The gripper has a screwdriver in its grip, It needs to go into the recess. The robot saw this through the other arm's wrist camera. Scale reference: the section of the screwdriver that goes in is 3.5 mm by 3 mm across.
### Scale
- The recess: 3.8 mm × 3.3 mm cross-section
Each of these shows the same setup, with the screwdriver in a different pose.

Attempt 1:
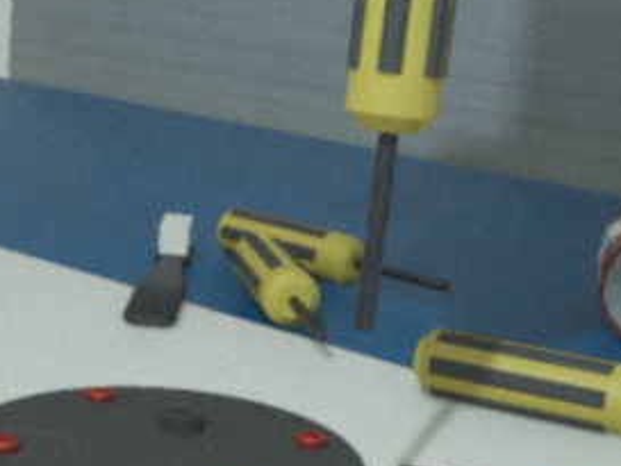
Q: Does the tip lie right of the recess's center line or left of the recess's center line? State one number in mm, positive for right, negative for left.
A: 30.0
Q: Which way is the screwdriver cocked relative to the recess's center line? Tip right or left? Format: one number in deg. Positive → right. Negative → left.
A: -2
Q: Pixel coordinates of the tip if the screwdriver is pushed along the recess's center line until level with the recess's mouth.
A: (356, 399)
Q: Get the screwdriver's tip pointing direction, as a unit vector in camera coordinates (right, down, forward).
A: [-0.11, 0.99, 0.13]
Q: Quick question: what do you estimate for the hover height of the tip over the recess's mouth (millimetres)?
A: 12.8 mm

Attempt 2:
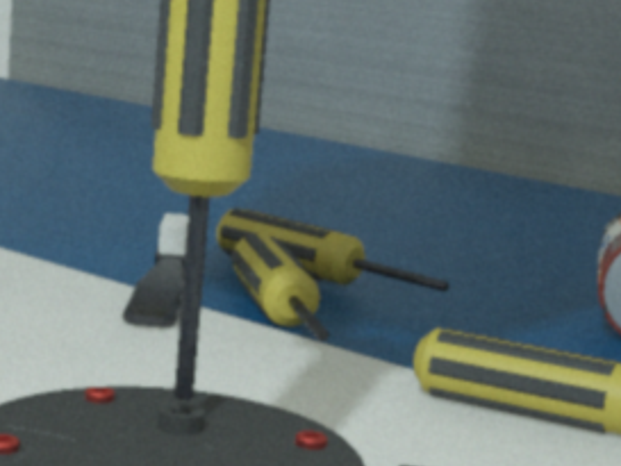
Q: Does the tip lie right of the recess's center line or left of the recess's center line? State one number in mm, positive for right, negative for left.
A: 0.2
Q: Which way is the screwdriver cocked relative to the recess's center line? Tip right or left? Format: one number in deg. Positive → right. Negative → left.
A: 0
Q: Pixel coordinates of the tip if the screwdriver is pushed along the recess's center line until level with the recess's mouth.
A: (182, 412)
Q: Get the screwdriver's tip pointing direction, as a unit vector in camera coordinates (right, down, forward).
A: [-0.08, 0.98, 0.18]
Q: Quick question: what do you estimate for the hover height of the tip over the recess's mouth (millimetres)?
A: 2.5 mm

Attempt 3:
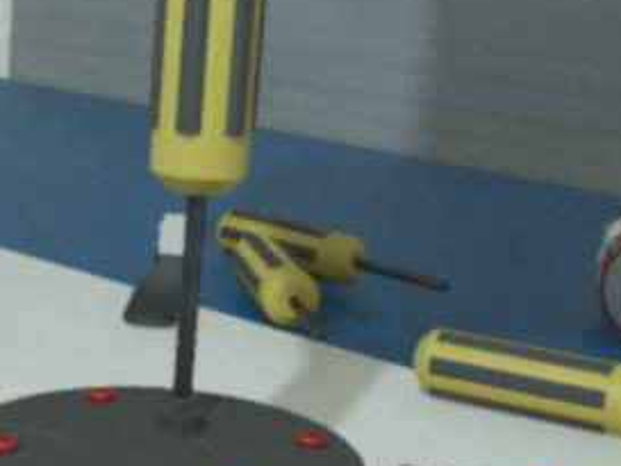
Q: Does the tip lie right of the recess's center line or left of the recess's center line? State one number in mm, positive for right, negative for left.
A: -0.1
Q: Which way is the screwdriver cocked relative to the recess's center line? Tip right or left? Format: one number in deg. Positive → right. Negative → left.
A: 0
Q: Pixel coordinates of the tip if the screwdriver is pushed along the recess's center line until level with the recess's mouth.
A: (181, 410)
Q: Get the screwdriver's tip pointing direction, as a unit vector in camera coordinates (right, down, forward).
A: [-0.07, 0.98, 0.19]
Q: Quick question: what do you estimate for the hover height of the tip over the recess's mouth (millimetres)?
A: 2.6 mm

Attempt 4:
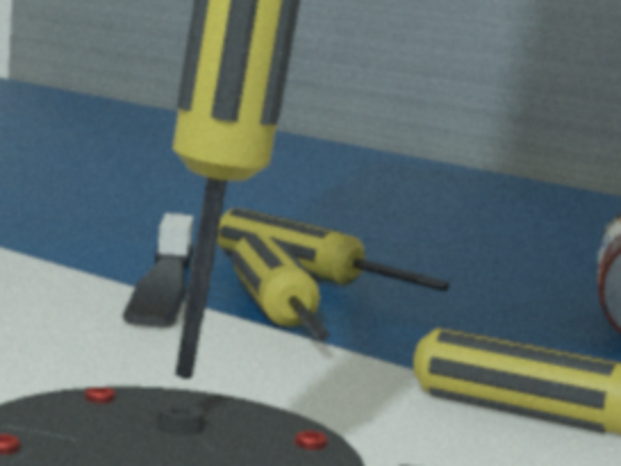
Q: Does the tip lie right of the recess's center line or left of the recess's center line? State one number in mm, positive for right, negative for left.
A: -0.1
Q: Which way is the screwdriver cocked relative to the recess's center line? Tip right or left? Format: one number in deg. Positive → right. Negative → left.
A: -5
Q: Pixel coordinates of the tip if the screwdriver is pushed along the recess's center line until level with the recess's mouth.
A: (181, 410)
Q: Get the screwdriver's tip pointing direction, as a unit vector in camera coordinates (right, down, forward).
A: [-0.16, 0.96, 0.22]
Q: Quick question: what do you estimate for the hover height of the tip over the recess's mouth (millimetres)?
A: 6.0 mm

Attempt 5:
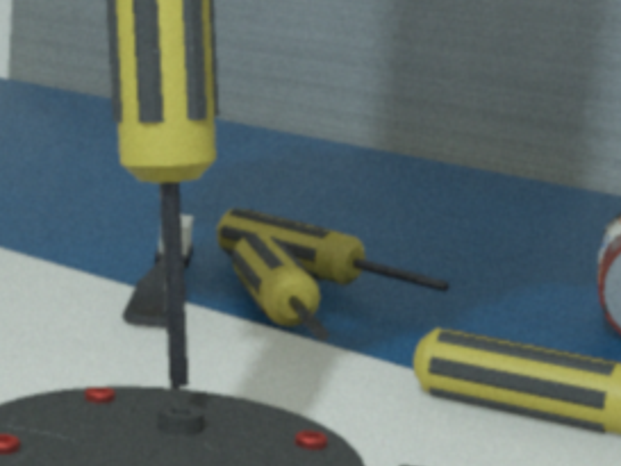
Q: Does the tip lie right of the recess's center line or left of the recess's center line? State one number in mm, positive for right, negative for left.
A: -0.7
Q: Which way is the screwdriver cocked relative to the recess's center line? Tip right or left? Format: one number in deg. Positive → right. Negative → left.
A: 7
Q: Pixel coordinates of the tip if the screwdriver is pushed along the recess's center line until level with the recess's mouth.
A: (177, 407)
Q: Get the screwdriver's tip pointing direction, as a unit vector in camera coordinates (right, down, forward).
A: [0.05, 0.99, 0.13]
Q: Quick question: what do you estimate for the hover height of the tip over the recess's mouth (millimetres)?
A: 3.8 mm

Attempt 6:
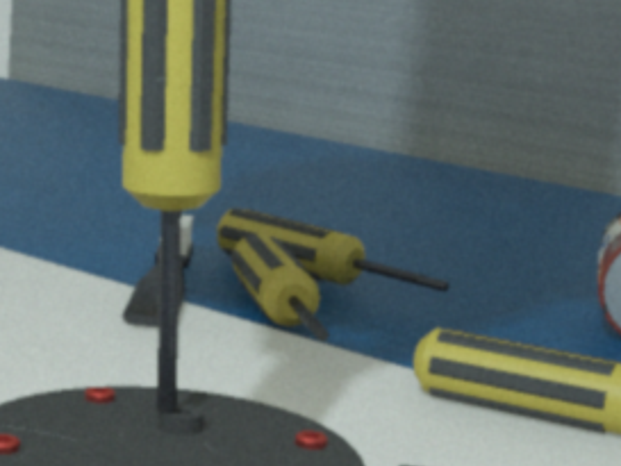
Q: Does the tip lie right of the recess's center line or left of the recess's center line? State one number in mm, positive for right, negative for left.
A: -2.5
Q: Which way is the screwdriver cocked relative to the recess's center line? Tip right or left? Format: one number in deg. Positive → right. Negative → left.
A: 3
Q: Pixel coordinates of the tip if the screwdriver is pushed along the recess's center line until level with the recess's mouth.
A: (166, 411)
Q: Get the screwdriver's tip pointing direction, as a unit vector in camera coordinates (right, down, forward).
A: [-0.03, 0.98, 0.20]
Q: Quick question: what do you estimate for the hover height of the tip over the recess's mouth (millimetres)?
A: 0.2 mm

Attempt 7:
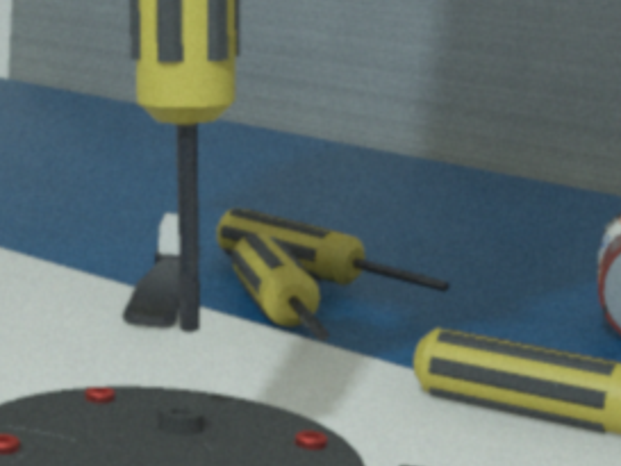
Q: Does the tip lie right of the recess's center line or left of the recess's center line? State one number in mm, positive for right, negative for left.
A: 0.4
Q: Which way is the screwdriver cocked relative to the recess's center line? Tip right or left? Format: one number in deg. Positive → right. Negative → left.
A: 5
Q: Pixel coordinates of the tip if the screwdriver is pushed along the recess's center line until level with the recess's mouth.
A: (183, 412)
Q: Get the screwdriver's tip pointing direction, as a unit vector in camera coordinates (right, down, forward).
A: [0.01, 0.98, 0.20]
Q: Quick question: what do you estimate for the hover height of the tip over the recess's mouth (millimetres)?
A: 14.3 mm

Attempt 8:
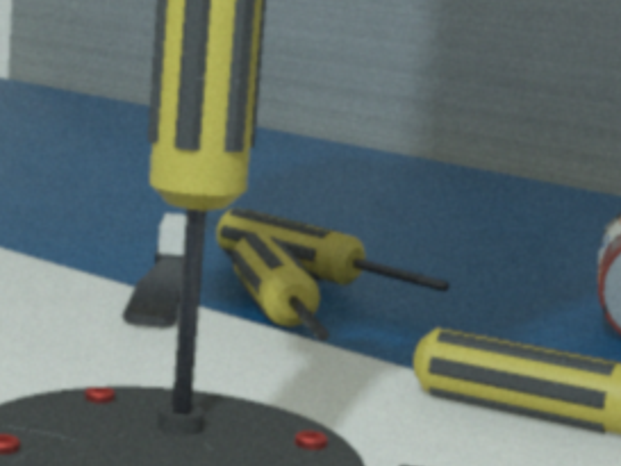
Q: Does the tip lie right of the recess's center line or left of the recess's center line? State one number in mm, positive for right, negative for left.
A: 0.0
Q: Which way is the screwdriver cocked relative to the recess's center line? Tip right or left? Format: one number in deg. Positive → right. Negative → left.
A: 0
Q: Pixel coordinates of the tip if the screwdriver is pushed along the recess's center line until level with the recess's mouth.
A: (181, 410)
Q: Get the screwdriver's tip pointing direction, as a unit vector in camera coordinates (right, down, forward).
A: [-0.07, 0.98, 0.19]
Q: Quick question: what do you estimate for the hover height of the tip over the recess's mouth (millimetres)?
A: 0.1 mm
